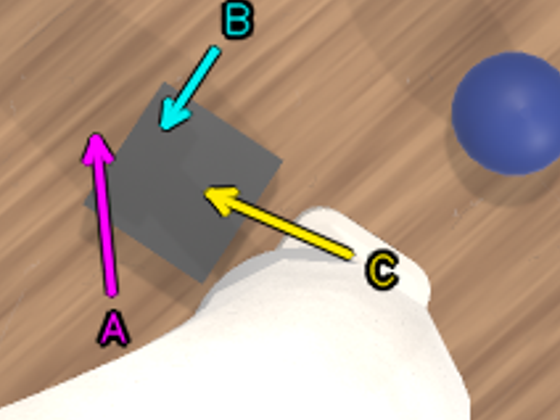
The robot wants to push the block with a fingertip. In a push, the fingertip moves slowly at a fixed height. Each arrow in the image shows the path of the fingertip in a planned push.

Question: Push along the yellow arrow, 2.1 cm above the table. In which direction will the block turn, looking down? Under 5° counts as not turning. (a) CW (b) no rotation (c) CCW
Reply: b

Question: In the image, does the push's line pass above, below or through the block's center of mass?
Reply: Through it
